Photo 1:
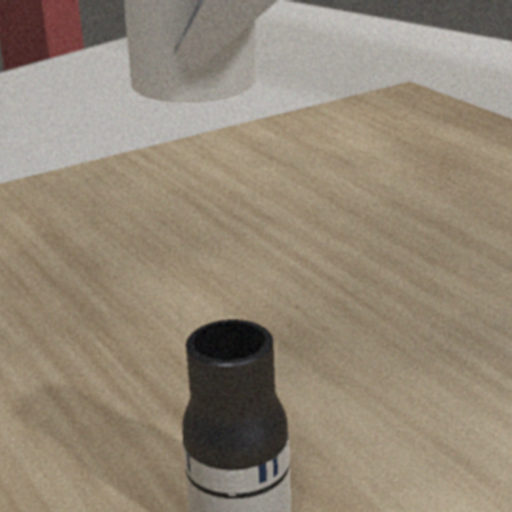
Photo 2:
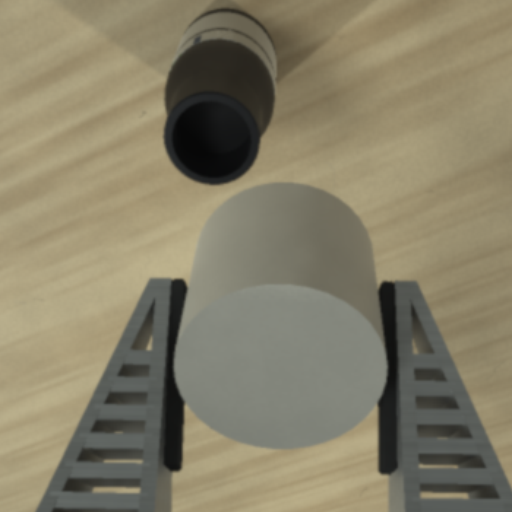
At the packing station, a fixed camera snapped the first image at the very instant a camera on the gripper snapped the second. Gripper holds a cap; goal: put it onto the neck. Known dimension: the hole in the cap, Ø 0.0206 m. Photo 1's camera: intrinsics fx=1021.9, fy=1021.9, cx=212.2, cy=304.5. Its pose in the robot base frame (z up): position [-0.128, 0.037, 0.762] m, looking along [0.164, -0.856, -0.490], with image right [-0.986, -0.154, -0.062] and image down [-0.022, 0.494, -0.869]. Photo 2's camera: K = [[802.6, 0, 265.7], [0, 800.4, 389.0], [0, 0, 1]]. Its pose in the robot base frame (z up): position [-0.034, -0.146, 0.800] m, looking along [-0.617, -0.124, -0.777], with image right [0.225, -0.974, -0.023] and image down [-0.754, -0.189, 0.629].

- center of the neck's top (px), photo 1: (229, 340)
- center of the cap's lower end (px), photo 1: (193, 82)
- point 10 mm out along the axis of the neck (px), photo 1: (226, 299)
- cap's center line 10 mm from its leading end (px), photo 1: (191, 32)
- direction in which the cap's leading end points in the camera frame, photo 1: [0.03, 0.86, 0.50]
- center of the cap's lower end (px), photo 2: (284, 263)
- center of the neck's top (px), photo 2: (211, 140)
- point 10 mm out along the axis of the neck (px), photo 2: (207, 161)
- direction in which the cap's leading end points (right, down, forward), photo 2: [0.04, -0.65, 0.76]
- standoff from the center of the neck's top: 5.23 cm
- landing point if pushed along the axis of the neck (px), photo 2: (285, 125)
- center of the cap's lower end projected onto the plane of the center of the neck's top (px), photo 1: (209, 308)
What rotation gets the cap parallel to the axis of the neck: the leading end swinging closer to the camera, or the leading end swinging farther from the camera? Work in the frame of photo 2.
farther
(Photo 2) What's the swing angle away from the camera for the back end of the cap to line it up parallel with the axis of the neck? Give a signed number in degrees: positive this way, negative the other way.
-2
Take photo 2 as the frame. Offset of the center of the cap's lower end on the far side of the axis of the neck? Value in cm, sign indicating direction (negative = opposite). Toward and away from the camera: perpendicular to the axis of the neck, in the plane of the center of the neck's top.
-0.48
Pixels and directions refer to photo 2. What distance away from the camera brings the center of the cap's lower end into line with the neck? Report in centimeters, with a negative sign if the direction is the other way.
0.48
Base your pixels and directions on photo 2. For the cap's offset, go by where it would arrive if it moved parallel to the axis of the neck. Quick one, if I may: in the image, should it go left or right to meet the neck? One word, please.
left
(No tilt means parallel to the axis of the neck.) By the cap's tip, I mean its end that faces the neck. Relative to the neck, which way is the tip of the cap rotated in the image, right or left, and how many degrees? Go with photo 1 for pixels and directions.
Left, 2 degrees
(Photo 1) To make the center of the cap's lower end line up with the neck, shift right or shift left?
right
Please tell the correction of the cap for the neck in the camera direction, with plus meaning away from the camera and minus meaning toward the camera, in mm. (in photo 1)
-14.2 mm
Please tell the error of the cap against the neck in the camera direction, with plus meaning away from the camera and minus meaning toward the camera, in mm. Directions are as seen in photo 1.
+14.2 mm
